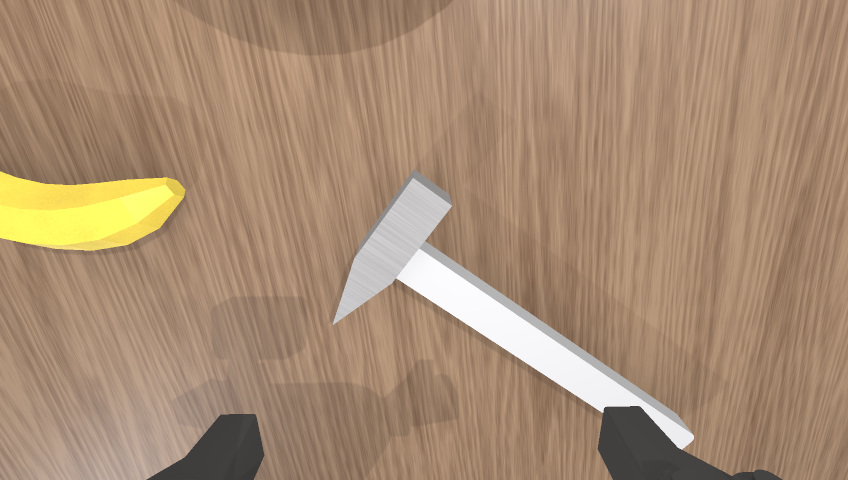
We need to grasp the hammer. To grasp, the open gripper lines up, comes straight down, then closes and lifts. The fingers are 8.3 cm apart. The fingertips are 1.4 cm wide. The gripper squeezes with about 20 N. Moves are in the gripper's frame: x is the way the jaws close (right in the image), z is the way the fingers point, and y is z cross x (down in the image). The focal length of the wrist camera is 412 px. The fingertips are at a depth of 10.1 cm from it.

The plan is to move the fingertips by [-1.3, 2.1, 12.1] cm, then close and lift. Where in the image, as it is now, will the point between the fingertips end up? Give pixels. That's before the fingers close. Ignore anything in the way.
[402, 287]

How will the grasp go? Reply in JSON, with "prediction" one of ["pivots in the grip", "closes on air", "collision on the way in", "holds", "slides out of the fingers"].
{"prediction": "collision on the way in"}
